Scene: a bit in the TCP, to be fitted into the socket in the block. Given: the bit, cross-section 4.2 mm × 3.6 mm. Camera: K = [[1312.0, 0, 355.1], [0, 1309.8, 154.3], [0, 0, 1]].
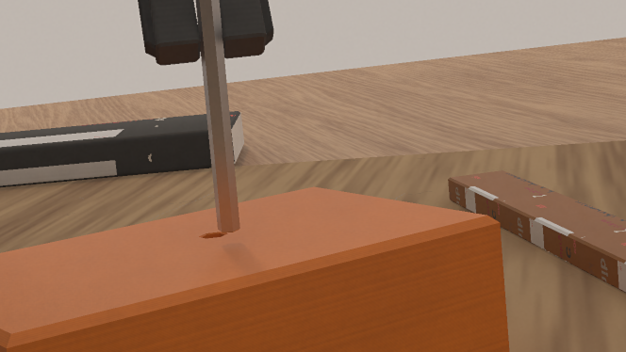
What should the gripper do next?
Swing the bit's rear end 6 degrees farther from the camera, pivoting on its leading end. Turn it 10 degrees counterclockwise, as seen from its rear end. Shift the bit 3 mm left and 9 mm farther from the camera. Then guide it straight in.
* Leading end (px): (229, 230)
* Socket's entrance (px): (213, 235)
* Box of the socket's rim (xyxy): [200, 232, 225, 238]
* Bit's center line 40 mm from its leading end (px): (208, 14)
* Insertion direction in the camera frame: [0.09, 0.98, 0.15]
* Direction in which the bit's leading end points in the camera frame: [0.07, 0.97, 0.25]
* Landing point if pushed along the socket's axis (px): (230, 242)
